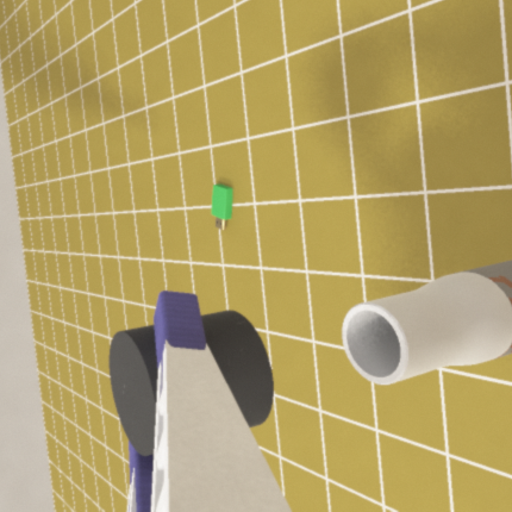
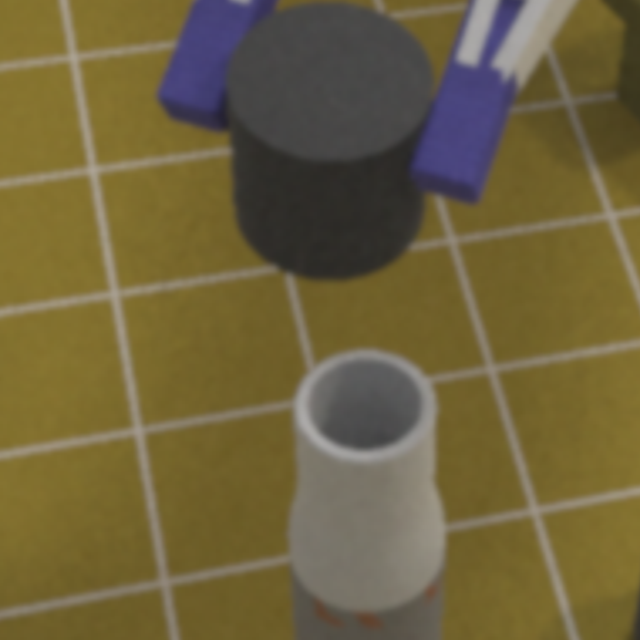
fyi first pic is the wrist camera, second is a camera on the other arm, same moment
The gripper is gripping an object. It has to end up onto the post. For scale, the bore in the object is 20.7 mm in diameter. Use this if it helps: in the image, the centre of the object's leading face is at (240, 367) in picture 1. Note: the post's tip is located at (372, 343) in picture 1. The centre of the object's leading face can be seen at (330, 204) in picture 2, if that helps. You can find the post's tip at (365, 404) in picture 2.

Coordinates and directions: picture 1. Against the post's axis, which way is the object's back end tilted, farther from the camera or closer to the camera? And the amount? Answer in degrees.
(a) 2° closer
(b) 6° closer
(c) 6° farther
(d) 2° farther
c
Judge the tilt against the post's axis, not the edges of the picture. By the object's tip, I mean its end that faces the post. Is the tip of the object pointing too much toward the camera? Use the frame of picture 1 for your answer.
Yes
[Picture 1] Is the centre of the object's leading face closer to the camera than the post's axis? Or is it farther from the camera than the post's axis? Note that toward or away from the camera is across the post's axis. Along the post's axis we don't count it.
closer
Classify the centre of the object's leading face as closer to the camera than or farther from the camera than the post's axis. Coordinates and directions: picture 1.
closer
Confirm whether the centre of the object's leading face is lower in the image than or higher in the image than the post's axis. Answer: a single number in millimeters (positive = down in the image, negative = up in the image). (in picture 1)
-2.6
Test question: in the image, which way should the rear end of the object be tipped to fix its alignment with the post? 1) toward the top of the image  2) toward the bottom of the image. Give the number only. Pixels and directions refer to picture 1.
2
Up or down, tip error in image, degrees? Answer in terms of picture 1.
Down 2°
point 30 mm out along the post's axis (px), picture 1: (271, 371)
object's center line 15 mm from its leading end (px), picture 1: (174, 382)
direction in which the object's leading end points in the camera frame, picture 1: [0.93, -0.13, 0.34]
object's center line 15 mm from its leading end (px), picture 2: (330, 128)
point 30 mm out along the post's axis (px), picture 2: (363, 262)
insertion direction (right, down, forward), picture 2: [-0.09, 0.64, 0.76]
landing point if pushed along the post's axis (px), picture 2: (336, 395)
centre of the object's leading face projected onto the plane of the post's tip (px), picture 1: (378, 330)
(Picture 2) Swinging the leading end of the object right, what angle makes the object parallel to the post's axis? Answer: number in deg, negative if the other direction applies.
1
